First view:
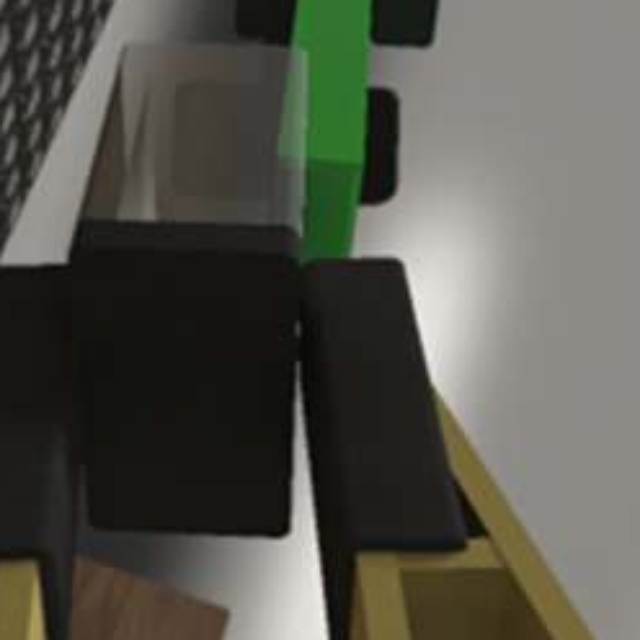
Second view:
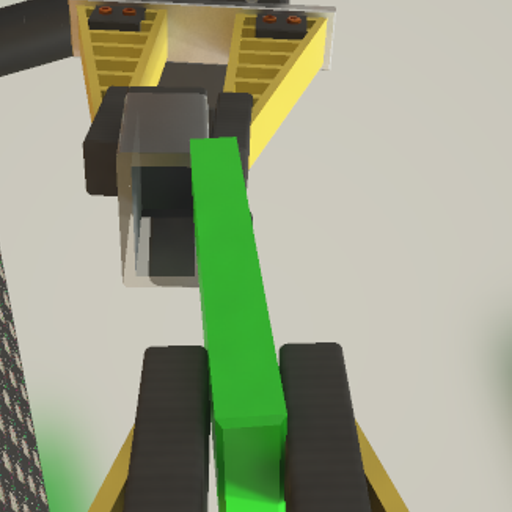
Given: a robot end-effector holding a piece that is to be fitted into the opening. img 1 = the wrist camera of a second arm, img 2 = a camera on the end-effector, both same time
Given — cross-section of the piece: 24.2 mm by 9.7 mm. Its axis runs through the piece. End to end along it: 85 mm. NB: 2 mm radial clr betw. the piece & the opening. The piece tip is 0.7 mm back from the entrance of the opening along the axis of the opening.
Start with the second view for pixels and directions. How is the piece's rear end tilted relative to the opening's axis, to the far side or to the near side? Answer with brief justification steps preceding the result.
If it were straight, the piece would be seen about 27° from end-on
It's seen about 29° from end-on
Its rear end leans 29 - 27 = 2° to the far side, so its tip points to the near side
Final answer: Far side
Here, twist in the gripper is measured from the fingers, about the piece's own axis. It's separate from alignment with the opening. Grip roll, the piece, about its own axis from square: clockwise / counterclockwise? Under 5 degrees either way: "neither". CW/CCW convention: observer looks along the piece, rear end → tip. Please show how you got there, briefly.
Across its tip, its midline runs from (196, 188) to (232, 185)
Square in the fingers, that would run from (196, 188) to (232, 185)
So it's rolled about 0°
Final answer: neither
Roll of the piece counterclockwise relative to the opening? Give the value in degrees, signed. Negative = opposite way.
3
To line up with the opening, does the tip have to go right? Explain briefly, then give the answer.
Tip at (214, 187), opening at (164, 223)
Gap along the axis ≈ 0.7 mm
Pushed straight in, it lands at (214, 185)
Its miss has a component of 50.2 px right
Scale that way ≈ 4.52 px/mm
Offset = 50.2 / 4.52 = 11.1 mm
Final answer: No
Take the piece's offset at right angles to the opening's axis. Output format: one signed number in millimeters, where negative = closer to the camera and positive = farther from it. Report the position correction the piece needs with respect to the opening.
9.7
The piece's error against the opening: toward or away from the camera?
Toward
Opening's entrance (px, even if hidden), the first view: (214, 180)
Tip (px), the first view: (310, 249)
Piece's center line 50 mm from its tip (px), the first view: (329, 41)
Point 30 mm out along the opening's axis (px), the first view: (230, 55)
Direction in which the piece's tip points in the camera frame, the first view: [-0.11, 0.58, -0.80]
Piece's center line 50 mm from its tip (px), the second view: (232, 329)
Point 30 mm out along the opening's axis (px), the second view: (160, 300)
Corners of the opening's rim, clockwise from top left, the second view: (131, 166), (195, 166), (194, 276), (135, 276)
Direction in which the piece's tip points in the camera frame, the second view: [-0.08, -0.62, 0.78]
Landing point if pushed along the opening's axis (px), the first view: (310, 253)
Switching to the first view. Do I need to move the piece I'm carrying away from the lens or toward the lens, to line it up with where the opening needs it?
I need to move it toward the lens.
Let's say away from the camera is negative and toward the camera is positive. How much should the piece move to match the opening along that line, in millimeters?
+9.2 mm
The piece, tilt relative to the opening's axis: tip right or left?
Left
